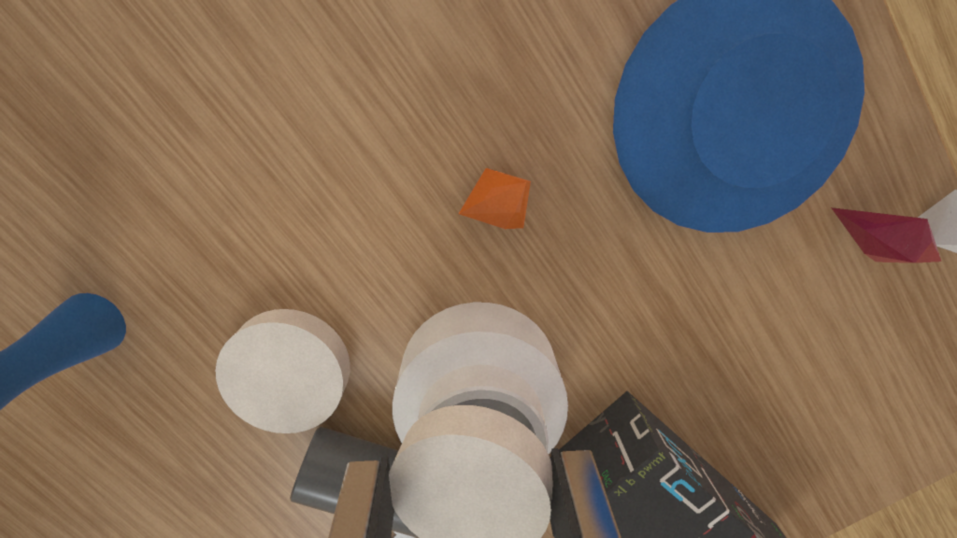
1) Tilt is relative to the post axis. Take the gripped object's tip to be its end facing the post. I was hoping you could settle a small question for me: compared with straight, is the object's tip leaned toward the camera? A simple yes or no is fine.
Yes
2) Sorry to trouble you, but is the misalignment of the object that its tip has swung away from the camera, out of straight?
No
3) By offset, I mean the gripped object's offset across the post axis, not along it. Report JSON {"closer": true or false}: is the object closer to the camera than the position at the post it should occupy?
{"closer": false}
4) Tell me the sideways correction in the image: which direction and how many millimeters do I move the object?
Right, 2 mm
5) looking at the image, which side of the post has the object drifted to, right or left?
left
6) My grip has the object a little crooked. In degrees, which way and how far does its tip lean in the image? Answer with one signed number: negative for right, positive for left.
-11.9°
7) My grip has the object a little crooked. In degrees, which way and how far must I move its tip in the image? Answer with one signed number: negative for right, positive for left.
11.9°
